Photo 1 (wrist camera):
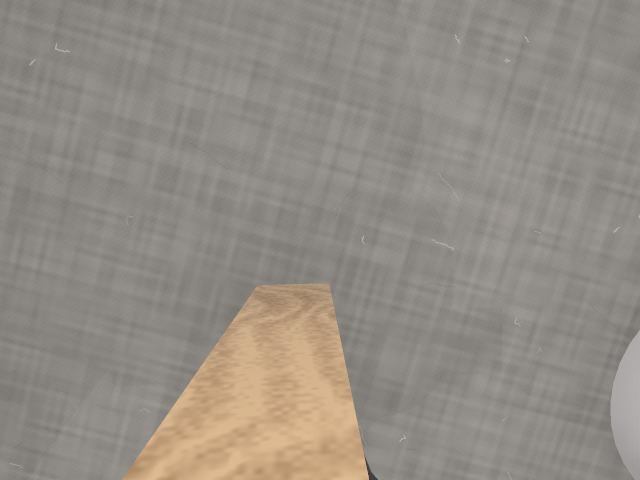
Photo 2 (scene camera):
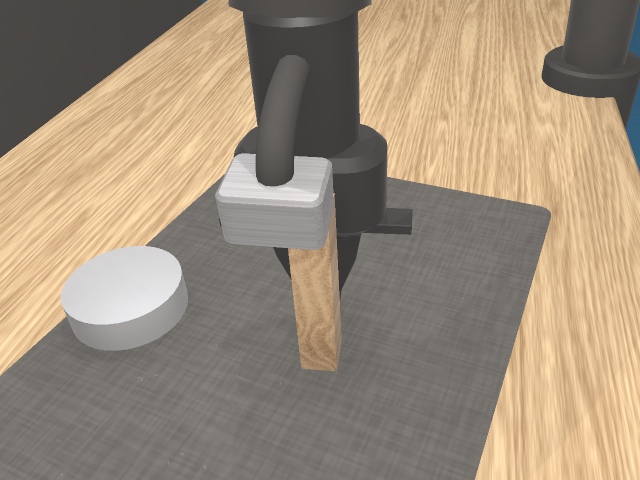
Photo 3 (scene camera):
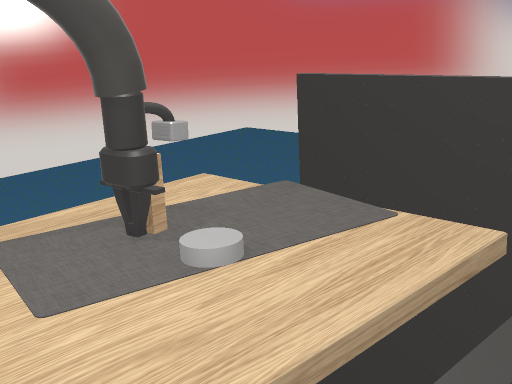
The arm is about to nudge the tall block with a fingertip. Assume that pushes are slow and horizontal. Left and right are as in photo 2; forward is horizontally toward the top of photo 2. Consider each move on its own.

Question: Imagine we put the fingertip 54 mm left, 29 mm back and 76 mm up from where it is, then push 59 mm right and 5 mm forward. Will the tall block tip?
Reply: Yes.

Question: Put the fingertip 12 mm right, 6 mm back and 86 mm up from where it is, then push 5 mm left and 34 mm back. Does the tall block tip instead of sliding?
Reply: Yes
